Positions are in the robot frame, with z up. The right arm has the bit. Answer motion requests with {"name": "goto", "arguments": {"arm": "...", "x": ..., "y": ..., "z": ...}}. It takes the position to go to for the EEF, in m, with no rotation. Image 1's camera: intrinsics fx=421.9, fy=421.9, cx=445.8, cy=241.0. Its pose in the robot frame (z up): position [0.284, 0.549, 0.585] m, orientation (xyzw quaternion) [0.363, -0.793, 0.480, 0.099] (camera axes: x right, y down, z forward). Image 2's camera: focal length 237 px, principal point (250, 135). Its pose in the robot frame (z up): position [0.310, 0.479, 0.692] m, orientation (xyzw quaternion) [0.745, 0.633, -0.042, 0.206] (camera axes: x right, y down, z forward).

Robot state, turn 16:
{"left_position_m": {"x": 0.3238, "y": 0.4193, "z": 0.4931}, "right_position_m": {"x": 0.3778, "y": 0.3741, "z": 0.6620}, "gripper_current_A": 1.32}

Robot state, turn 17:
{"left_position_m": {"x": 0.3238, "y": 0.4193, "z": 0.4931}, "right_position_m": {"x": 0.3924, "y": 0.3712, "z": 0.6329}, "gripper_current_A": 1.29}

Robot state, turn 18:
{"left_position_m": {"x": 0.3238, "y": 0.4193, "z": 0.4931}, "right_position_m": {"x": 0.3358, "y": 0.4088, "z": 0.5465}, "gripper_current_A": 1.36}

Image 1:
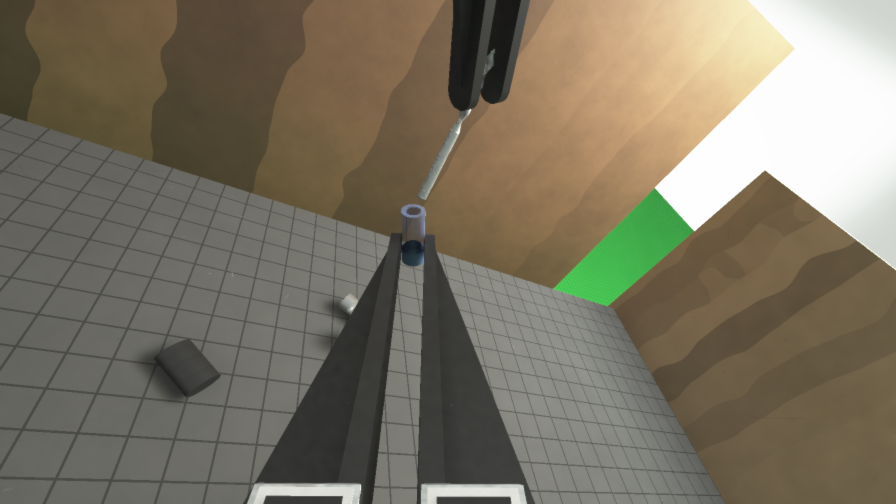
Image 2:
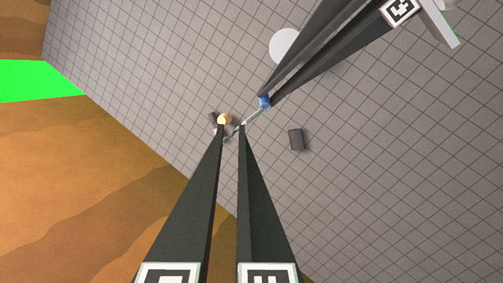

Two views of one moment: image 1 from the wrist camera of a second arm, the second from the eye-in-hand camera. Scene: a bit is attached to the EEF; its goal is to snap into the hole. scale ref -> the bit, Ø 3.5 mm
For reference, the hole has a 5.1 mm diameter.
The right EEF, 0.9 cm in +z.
{"name": "goto", "arguments": {"arm": "right", "x": 0.3358, "y": 0.4088, "z": 0.5555}}
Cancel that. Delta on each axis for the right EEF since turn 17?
{"x": -0.0566, "y": 0.0376, "z": -0.0864}
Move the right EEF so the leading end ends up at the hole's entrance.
{"name": "goto", "arguments": {"arm": "right", "x": 0.3351, "y": 0.4107, "z": 0.5415}}
